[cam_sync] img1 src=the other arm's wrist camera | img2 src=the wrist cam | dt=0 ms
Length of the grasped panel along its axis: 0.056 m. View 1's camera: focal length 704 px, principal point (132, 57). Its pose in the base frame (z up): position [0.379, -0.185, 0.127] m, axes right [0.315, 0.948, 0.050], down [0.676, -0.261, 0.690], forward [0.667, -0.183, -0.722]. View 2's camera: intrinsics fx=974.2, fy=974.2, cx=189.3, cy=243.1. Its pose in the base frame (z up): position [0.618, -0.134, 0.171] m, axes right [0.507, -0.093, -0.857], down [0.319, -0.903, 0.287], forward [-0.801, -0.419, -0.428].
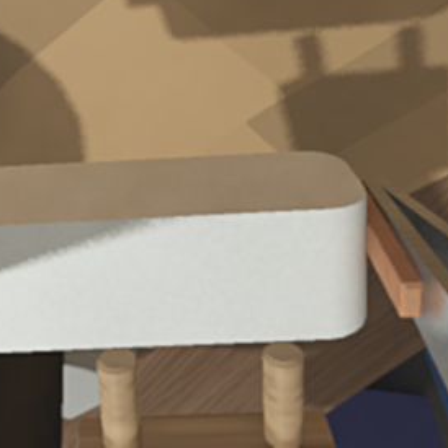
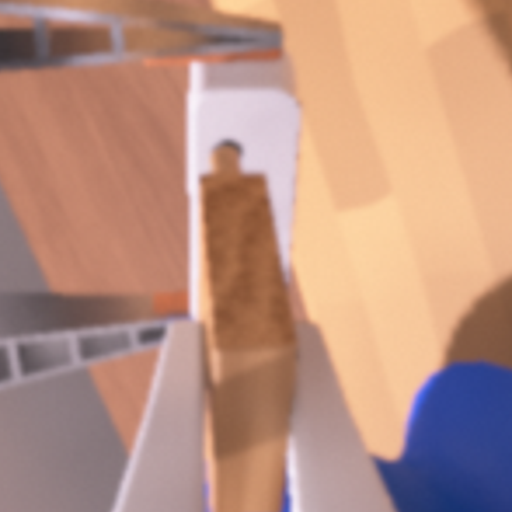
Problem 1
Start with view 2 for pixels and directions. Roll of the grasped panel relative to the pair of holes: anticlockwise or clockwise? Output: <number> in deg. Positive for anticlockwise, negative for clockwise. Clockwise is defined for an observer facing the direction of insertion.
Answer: 0
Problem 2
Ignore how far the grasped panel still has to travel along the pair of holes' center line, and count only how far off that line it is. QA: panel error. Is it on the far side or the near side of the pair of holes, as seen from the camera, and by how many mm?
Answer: Near side, 3.0 mm
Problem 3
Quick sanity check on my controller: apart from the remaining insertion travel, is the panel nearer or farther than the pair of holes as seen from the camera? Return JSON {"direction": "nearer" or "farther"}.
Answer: {"direction": "nearer"}
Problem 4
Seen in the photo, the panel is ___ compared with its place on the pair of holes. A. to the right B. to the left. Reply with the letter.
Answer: B
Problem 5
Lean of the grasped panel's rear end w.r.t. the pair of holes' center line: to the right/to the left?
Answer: Right
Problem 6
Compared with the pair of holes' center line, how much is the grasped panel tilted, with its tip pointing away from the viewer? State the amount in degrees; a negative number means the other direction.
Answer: 0
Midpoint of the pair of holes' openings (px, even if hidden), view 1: (175, 316)
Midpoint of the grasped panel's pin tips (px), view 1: (199, 354)
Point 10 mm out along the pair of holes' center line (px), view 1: (179, 379)
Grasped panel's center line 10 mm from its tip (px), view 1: (201, 414)
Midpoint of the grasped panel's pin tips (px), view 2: (223, 208)
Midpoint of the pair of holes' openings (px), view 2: (226, 203)
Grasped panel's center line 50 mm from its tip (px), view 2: (247, 410)
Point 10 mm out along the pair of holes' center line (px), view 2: (227, 235)
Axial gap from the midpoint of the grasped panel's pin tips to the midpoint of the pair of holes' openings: 5.5 mm
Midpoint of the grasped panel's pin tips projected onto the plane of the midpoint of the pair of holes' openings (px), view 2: (222, 191)
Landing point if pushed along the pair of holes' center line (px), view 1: (197, 318)
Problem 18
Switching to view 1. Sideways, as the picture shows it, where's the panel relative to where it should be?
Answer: Too far right
